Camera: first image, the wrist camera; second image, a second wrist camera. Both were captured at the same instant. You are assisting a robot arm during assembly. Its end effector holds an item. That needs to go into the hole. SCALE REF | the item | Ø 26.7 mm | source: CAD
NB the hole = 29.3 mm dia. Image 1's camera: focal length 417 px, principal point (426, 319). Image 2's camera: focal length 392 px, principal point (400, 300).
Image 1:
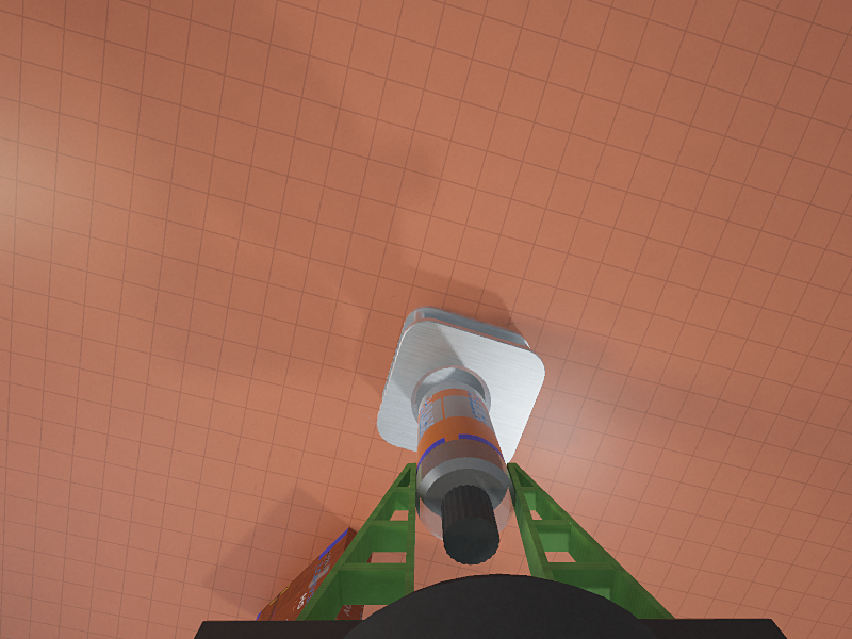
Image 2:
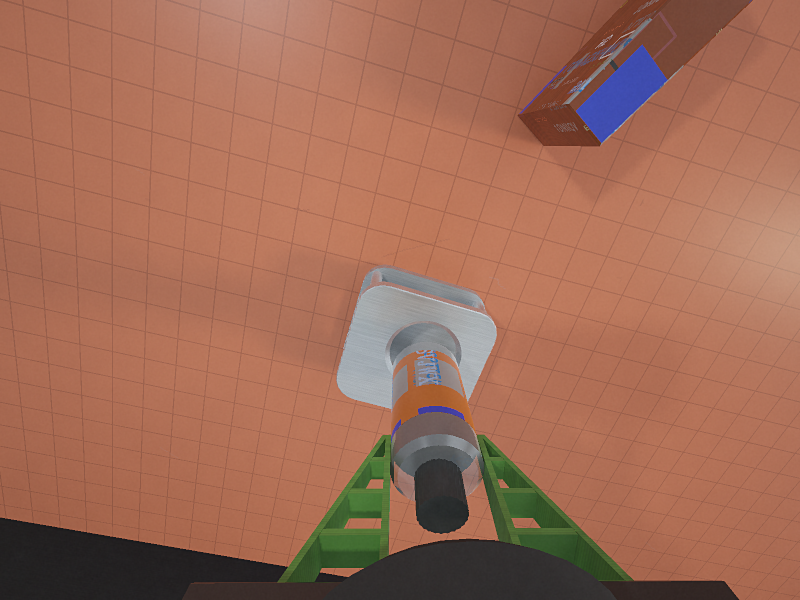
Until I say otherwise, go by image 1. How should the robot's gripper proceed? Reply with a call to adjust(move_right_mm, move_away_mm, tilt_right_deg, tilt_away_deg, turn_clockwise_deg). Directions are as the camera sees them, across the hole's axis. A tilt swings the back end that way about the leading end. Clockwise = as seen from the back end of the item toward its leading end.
adjust(0.1, 0.5, 0, 1, 0)
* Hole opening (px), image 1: (451, 403)
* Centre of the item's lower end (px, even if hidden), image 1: (452, 411)
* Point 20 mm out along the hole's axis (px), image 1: (454, 426)
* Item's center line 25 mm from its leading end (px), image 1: (457, 444)
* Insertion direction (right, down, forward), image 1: [-0.01, -0.24, 0.97]
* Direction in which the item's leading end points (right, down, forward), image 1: [0.00, -0.23, 0.97]
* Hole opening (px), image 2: (423, 355)
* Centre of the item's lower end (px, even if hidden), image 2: (424, 368)
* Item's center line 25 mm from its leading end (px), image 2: (429, 406)
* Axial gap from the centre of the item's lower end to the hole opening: 9.3 mm
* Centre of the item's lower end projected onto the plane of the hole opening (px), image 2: (423, 356)
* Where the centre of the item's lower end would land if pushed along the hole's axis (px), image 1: (450, 401)
